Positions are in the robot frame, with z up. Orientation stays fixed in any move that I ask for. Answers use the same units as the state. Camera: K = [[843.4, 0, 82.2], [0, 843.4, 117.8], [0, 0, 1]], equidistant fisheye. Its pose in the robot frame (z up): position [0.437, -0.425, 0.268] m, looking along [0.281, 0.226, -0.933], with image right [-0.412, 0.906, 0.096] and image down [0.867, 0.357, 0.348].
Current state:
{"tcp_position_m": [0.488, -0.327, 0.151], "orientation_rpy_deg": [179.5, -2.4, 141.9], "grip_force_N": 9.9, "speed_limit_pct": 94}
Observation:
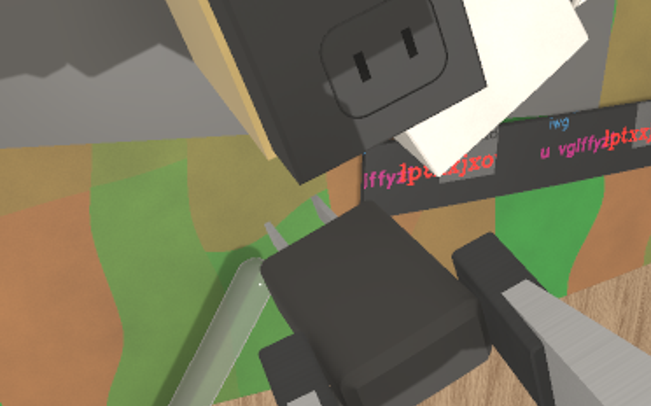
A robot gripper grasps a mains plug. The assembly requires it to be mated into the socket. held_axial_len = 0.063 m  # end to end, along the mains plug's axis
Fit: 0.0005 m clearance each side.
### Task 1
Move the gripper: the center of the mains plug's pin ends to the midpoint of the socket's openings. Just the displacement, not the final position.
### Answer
[-0.044, 0.001, -0.001]
